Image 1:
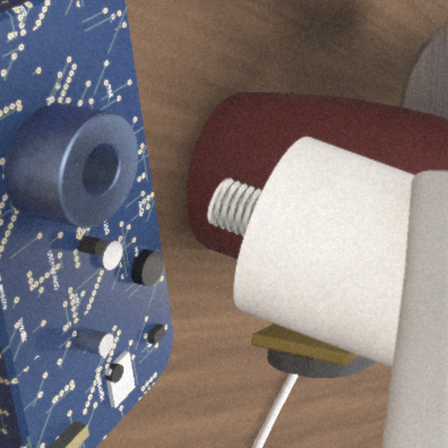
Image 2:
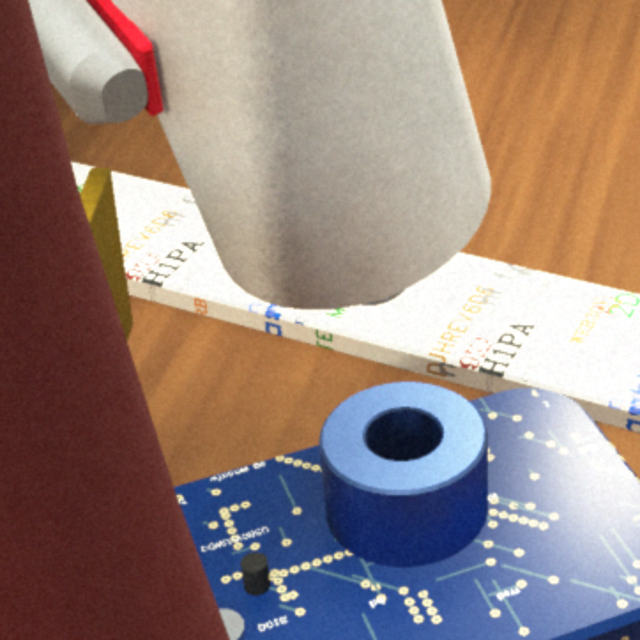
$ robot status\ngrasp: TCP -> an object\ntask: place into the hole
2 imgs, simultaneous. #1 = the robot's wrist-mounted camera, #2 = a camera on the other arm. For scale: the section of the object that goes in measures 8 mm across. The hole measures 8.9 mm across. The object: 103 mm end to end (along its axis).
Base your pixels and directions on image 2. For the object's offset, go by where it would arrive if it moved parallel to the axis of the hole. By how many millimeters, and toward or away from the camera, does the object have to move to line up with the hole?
1.3 mm away from the camera.

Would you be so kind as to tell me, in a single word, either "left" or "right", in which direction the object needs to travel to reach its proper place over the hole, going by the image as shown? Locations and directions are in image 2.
right

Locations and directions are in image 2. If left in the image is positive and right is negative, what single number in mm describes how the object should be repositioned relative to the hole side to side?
-1.8 mm

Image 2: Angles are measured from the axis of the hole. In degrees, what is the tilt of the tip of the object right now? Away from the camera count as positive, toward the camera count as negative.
+8°

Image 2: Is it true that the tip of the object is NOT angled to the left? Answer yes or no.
yes
